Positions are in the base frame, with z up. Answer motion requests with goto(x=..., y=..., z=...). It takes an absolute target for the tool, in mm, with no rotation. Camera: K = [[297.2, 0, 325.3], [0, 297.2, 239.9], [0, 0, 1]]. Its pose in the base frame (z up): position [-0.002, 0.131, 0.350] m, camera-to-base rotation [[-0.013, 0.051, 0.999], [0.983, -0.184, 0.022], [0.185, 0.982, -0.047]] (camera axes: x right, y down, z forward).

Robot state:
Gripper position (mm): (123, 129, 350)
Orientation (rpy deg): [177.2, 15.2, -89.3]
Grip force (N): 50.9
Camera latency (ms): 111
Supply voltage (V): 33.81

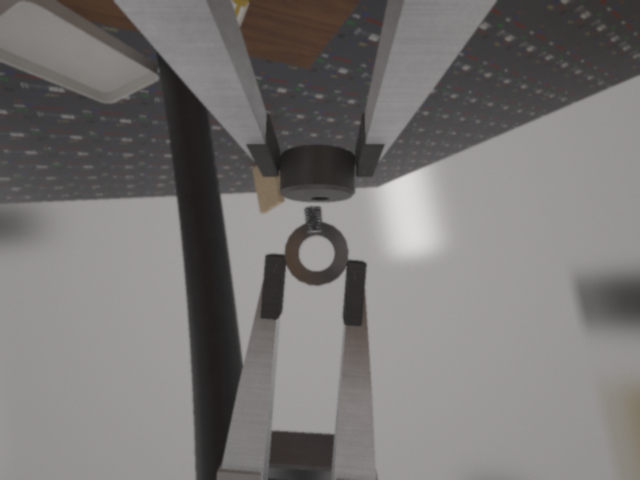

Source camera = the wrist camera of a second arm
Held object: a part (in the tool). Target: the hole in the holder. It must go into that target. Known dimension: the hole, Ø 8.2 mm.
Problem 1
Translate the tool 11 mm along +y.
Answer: goto(x=123, y=140, z=350)
